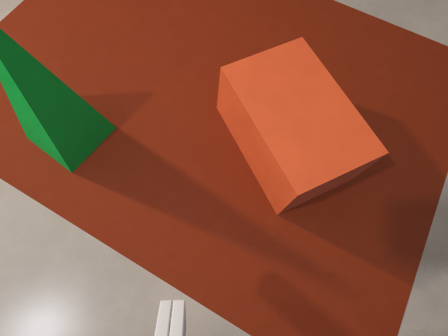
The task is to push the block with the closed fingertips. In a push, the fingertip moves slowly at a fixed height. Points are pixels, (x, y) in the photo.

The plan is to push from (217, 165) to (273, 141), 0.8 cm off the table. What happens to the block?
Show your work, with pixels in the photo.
In the photo, it goes mostly right.
The center of mass is at (289, 126). Projected to the push's height, it's at (283, 137).
The push's line passes through the center of mass.
Pushing right, through the center of mass, slides it with almost no turn.
Answer: It slides along with almost no turn.
